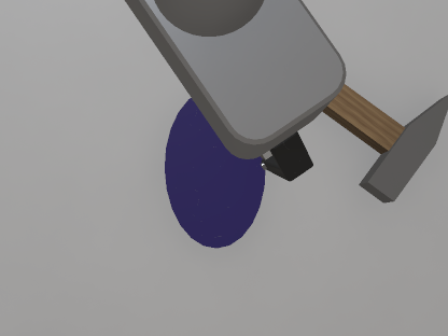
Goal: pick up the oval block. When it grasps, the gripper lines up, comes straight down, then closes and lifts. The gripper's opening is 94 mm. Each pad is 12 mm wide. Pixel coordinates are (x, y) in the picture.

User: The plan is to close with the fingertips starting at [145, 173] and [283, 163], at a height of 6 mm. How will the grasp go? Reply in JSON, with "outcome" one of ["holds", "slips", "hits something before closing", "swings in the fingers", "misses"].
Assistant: {"outcome": "holds"}
